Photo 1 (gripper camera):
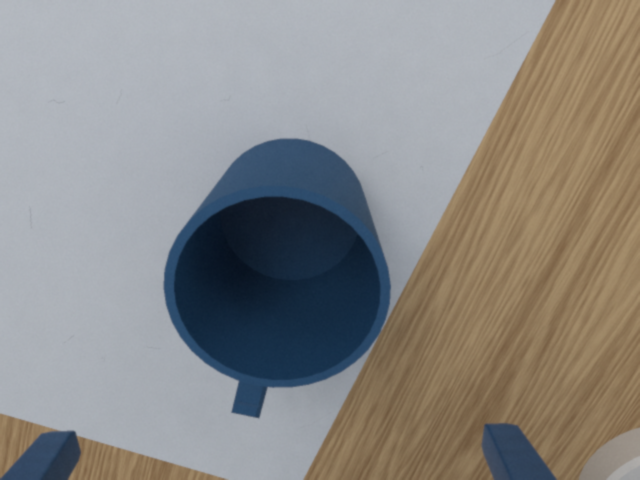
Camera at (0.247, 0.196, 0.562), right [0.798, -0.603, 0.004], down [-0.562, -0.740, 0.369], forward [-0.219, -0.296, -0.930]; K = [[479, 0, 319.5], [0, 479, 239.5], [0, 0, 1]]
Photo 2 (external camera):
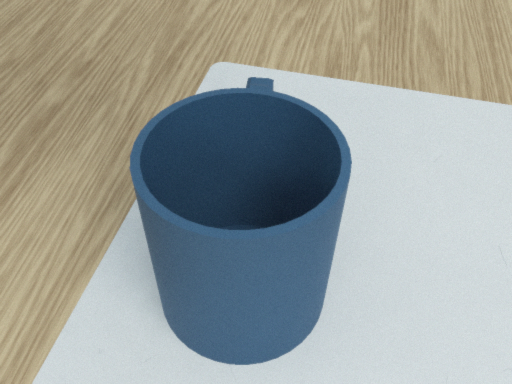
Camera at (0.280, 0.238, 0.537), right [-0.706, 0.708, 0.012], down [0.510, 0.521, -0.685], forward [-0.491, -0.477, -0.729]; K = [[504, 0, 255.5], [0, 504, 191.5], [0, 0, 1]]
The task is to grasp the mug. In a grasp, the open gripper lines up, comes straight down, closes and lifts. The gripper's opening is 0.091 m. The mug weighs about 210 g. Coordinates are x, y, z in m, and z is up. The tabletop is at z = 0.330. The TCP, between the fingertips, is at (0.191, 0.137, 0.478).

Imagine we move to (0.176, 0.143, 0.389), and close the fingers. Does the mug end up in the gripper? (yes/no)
no

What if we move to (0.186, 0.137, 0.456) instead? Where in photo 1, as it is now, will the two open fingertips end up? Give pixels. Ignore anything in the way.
(103, 388) and (438, 383)

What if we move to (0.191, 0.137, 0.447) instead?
(129, 358) and (447, 352)

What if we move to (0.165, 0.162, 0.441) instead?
(11, 334) and (319, 328)

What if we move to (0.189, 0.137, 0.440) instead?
(131, 350) and (434, 344)

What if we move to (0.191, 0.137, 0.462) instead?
(106, 394) and (461, 387)

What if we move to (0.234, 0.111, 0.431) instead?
(303, 314) and (594, 308)
